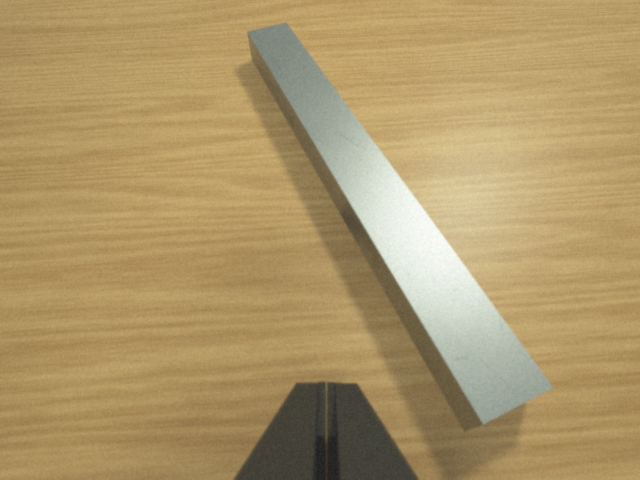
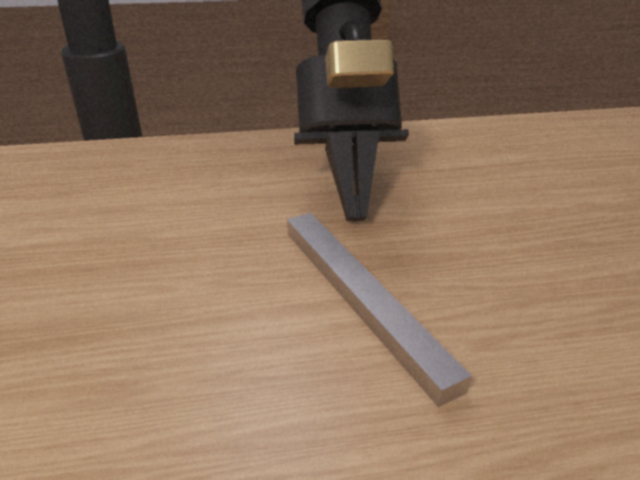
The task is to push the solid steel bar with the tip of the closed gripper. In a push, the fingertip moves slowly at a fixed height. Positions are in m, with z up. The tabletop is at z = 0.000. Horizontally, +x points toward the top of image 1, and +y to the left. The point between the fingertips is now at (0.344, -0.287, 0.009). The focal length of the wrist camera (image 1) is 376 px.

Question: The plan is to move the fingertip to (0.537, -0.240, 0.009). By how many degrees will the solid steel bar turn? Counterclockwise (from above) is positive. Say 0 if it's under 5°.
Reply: 0
